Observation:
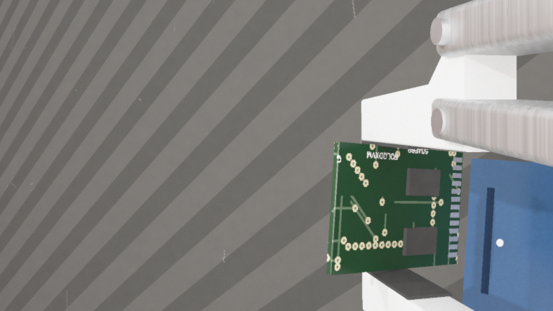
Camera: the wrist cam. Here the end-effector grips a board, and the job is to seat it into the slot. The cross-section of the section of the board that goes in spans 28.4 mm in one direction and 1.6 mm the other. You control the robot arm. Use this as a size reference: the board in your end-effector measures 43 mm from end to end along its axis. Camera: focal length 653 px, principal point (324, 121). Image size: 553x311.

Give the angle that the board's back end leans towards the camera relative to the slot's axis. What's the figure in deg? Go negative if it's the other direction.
-2
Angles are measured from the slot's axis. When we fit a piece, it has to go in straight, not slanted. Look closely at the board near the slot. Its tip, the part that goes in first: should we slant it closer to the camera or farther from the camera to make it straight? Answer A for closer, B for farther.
B
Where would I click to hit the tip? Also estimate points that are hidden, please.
(458, 207)
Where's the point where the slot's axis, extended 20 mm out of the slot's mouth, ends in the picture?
(443, 243)
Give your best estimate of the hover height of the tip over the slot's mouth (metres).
0.0175
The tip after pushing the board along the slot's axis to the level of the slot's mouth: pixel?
(495, 207)
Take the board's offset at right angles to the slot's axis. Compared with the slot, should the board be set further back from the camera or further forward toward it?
Further back
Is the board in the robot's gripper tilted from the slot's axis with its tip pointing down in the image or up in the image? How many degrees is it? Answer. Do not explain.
0 degrees
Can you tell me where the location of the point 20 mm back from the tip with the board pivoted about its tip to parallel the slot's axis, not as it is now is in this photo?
(407, 208)
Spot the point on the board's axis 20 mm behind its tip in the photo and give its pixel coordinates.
(405, 207)
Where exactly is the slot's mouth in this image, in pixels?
(487, 240)
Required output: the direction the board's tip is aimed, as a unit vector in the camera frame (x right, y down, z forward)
[0.76, 0.08, 0.65]
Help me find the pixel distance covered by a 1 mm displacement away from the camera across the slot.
3.1
